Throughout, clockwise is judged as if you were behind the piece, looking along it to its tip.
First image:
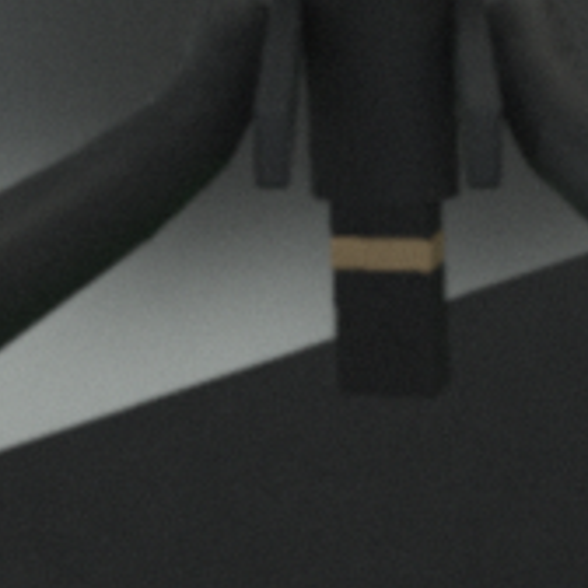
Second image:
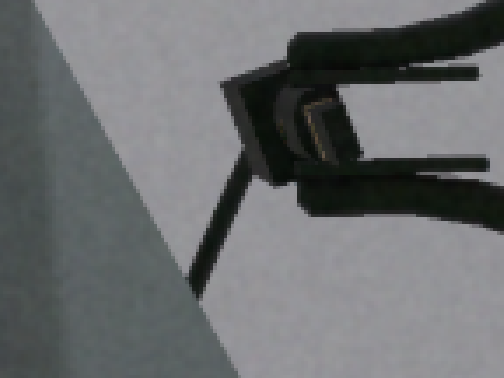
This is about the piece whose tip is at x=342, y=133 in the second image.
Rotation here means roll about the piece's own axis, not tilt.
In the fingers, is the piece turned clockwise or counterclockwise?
clockwise
